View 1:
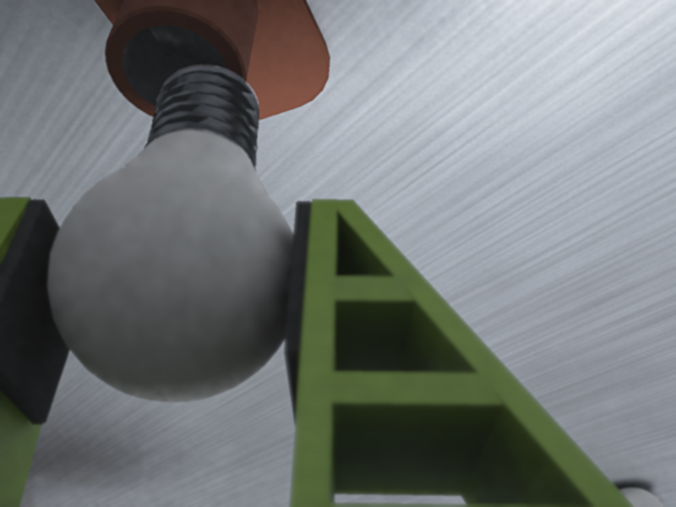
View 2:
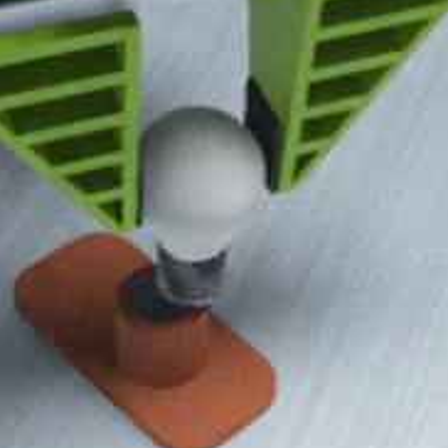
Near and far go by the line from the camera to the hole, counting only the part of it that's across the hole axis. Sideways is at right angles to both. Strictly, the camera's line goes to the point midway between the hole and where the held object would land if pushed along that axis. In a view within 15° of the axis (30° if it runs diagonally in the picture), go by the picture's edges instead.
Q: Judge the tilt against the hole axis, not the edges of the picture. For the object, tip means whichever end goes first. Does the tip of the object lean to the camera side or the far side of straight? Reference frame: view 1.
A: It leans to the far side, by 2°.

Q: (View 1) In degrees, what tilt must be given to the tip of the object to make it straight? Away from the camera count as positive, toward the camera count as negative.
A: -2°

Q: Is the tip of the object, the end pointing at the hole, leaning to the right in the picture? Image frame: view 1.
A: No

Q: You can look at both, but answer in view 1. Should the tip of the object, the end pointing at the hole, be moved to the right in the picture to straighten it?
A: Yes

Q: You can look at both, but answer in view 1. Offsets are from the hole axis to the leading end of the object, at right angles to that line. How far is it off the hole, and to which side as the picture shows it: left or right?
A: 5.5 mm to the right

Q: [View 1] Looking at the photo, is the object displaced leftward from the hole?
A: No

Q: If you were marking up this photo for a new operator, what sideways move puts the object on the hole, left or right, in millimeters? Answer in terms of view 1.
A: Left, 5.5 mm
